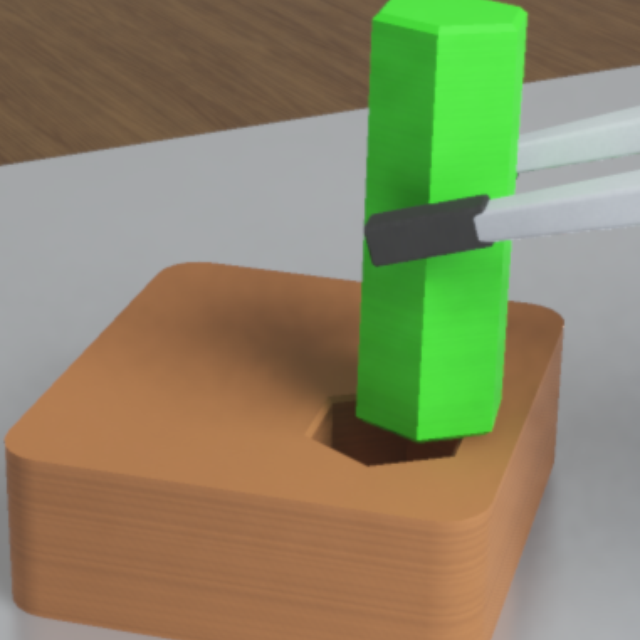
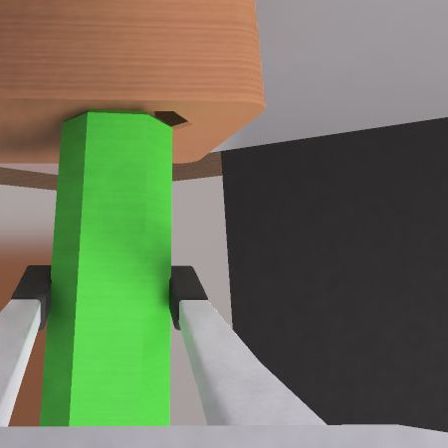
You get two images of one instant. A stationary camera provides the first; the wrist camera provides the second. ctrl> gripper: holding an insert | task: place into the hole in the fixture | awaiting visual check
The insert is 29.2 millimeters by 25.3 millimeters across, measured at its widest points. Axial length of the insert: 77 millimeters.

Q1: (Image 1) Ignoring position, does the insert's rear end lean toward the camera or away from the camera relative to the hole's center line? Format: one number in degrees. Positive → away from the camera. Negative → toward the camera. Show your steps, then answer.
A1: Tip at (429, 413)
50 mm back along its center line: (443, 159)
If it were straight, that would be at (440, 163)
The difference has a component of 4.5 px away from the camera
At about 1.89 px/mm, that's 4.5 / 1.89 = 2.4 mm
Its rear end leans asin(2.4 / 50) = 3° that way, so its tip points toward the camera
=> +3
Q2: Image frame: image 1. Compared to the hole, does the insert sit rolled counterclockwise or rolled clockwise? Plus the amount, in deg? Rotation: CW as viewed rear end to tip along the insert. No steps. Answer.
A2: Counterclockwise, 4 degrees
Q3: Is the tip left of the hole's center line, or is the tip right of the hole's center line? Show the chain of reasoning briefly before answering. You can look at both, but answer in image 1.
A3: Tip at (429, 413), hole at (389, 425)
Gap along the axis ≈ 0.8 mm
Pushed straight in, it lands at (429, 417)
Its miss has a component of 39.0 px right
Scale that way ≈ 5.34 px/mm
Offset = 39.0 / 5.34 = 7.3 mm
=> Right
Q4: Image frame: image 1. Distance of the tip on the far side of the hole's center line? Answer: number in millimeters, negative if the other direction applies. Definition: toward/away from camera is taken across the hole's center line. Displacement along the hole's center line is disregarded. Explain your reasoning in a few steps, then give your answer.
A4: Image 1: tip at (429, 413), hole at (389, 425)
Image 2: tip at (117, 121), hole at (135, 124)
Let g be the gap along the axis, d the offset away from image 1's camera, and s the offset to the right in image 1
s ≈ 7.3 mm
In image 1 it looks 2.5 mm out along the axis: 0.89 g + 0.46 d - 0.01 s = 2.5
In image 2 it looks -4.7 mm across the axis (right is positive): -0.99 d - 0.1 s = -4.7
Solving: g = 0.8 mm, d = 4.0 mm
=> +4.0
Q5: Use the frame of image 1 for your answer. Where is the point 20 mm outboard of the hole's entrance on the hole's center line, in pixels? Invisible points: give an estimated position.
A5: (393, 328)
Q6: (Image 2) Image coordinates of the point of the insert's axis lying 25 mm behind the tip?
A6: (113, 218)
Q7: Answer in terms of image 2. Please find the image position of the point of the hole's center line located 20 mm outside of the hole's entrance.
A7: (136, 197)
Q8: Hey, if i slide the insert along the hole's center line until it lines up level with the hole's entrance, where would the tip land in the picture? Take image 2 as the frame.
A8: (117, 118)
